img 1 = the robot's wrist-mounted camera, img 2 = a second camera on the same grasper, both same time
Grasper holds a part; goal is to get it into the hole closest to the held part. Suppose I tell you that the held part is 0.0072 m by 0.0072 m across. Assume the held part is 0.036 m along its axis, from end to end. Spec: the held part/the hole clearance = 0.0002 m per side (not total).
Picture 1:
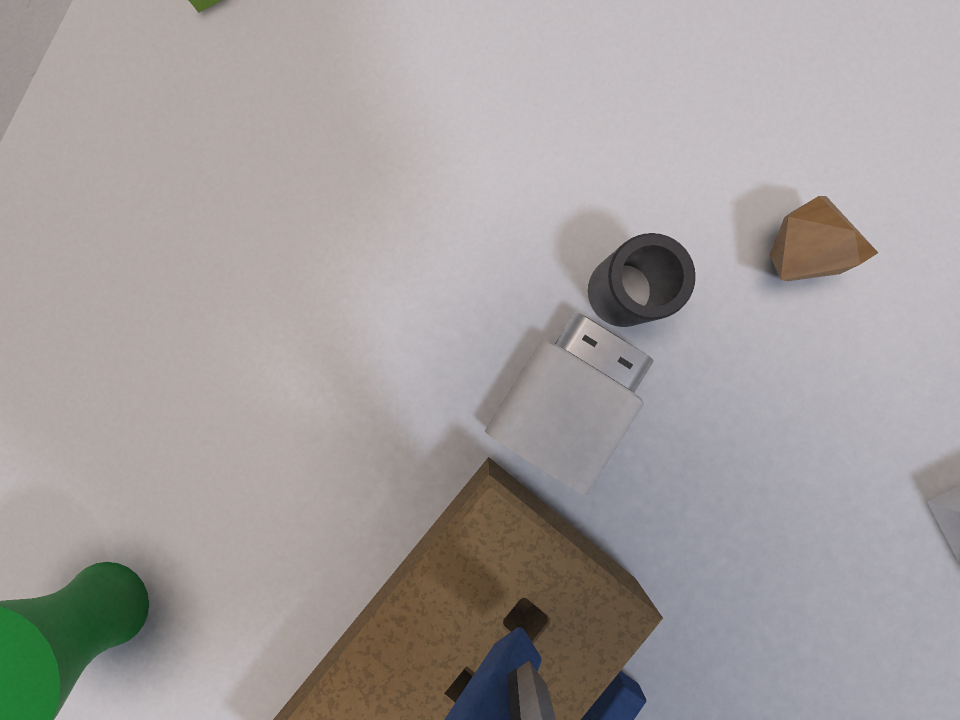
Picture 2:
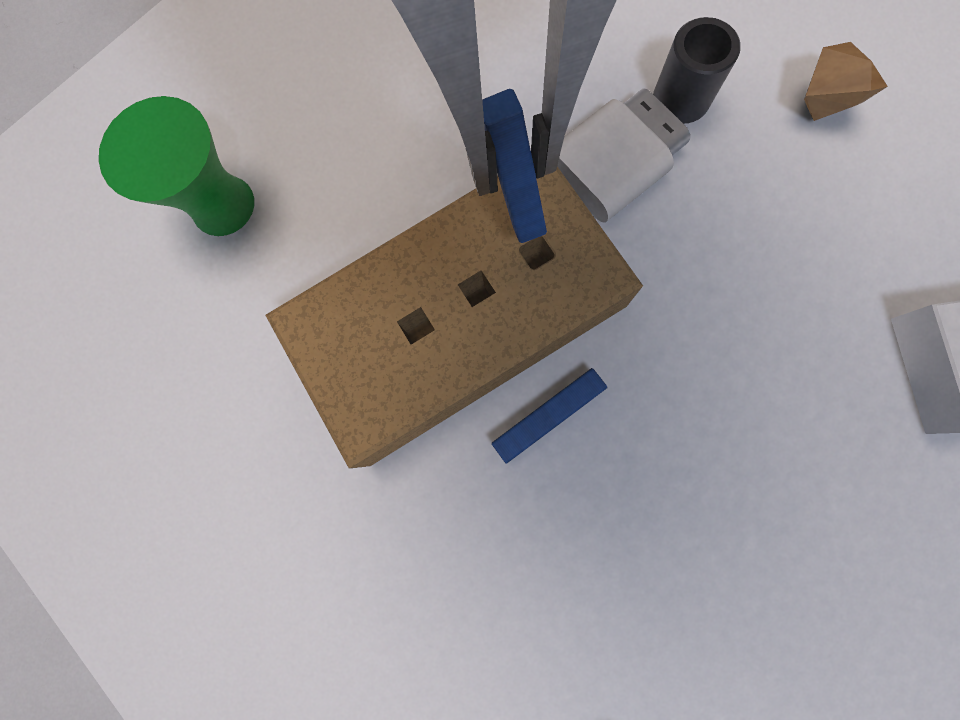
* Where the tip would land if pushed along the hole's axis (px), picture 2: (528, 248)
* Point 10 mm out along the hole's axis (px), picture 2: (538, 236)

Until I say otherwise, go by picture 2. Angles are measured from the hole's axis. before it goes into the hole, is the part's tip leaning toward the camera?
yes
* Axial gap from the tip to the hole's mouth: 12.3 mm

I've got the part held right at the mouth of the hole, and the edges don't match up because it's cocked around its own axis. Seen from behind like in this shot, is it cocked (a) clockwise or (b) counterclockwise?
a

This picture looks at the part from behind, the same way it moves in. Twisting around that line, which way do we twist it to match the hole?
Counterclockwise.
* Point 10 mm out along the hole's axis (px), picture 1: (529, 648)
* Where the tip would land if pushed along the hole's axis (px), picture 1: (513, 620)
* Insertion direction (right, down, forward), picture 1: [0.01, 0.01, 1.00]
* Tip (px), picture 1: (517, 653)
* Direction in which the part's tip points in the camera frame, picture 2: [0.24, 0.41, 0.88]
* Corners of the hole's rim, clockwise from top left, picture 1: (523, 596), (551, 619), (528, 647), (500, 624)
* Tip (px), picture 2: (529, 228)
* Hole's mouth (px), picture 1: (525, 621)

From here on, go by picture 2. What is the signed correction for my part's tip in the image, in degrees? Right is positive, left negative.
-11.7°

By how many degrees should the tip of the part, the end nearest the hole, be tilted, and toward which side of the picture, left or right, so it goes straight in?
11.7° to the left
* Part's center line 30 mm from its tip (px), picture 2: (505, 130)
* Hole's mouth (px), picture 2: (536, 251)

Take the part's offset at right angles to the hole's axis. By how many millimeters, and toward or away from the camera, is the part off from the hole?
0.9 mm away from the camera.
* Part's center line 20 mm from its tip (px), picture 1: (491, 702)
